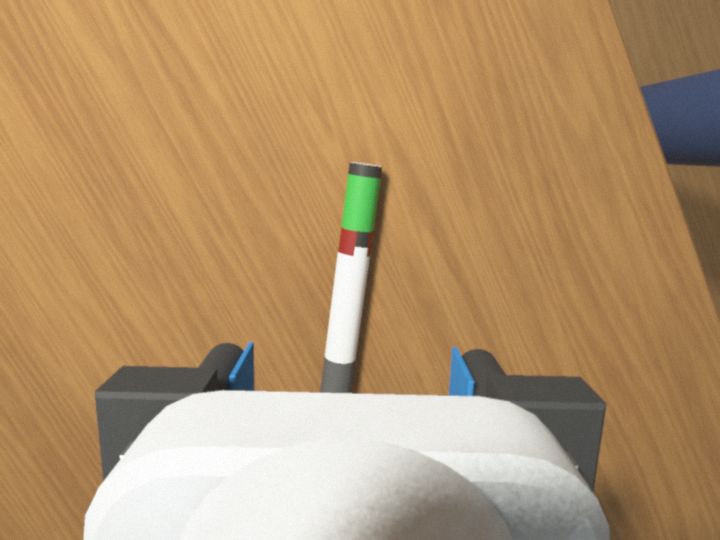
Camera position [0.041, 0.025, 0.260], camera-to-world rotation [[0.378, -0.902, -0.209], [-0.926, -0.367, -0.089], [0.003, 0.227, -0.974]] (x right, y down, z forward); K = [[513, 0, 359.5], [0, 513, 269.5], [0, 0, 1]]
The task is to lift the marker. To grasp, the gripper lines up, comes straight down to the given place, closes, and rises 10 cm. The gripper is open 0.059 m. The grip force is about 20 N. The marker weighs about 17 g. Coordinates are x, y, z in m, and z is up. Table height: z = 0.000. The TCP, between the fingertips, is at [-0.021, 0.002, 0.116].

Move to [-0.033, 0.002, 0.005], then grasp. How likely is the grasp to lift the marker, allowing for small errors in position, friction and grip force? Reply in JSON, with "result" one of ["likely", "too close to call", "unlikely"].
{"result": "likely"}
